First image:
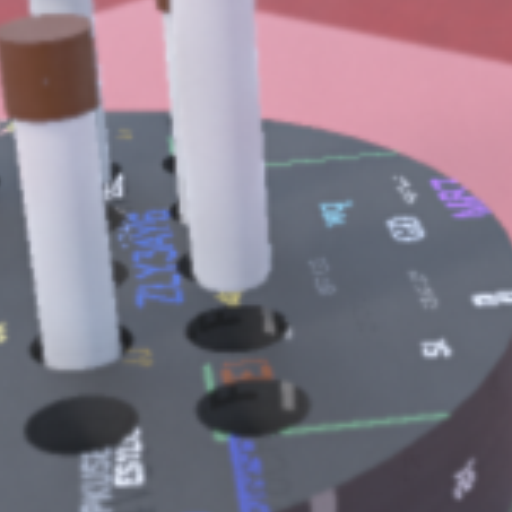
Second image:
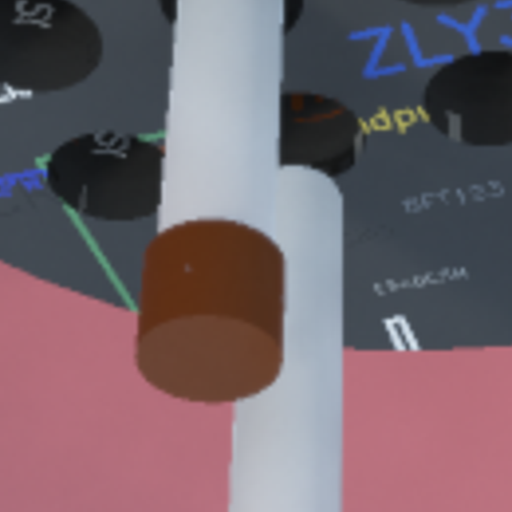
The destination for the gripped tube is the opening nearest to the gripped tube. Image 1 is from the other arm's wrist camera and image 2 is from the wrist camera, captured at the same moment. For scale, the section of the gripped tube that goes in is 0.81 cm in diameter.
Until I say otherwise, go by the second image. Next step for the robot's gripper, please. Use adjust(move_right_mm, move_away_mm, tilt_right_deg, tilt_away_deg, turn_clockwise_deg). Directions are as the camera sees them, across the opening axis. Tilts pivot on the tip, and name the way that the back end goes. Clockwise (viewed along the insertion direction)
adjust(0.3, 0.0, 0, 0, 0)
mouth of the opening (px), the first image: (236, 328)
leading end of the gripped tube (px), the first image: (232, 276)
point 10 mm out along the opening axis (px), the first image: (230, 243)
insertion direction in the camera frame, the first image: [0.08, 0.92, 0.39]
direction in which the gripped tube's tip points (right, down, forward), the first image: [0.08, 0.92, 0.39]
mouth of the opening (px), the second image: (298, 139)
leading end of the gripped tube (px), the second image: (294, 195)
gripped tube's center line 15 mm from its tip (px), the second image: (290, 341)
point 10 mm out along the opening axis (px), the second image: (296, 229)
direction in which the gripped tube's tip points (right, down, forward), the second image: [-0.04, -0.78, 0.63]
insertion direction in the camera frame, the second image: [-0.04, -0.77, 0.63]
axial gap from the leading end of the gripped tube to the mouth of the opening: 6.3 mm
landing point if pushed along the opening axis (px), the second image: (295, 139)
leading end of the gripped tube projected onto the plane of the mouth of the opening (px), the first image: (236, 329)
